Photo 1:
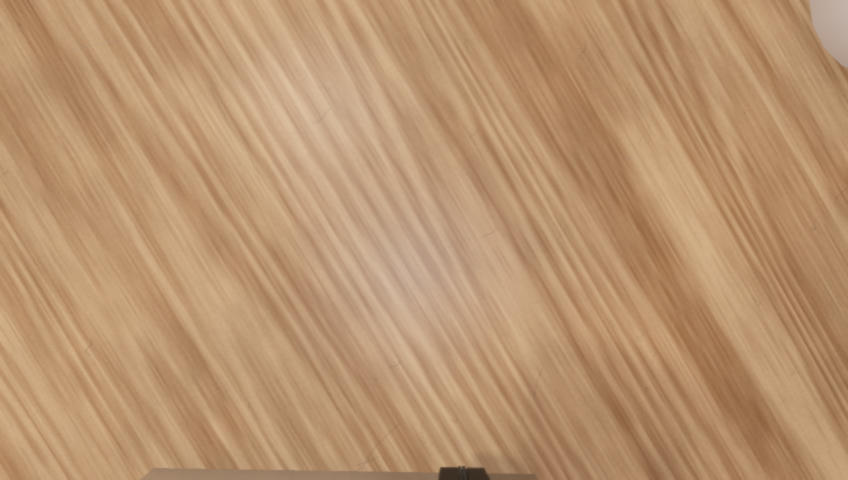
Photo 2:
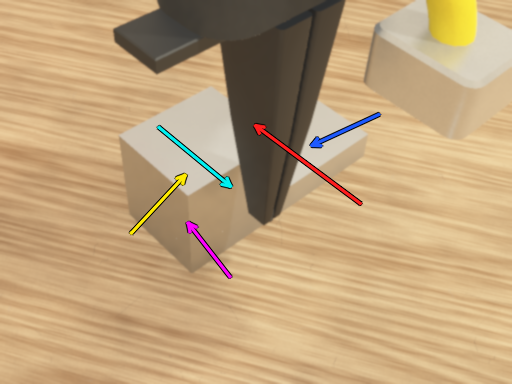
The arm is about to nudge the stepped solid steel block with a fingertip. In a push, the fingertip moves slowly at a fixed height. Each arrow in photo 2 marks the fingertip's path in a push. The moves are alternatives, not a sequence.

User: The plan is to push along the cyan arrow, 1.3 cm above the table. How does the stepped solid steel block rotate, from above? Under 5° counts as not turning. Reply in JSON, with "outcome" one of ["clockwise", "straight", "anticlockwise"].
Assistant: {"outcome": "straight"}

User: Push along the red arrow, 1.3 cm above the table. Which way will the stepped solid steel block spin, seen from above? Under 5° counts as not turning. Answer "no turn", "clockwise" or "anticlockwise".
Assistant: anticlockwise

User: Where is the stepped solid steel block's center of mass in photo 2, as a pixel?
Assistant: (227, 169)
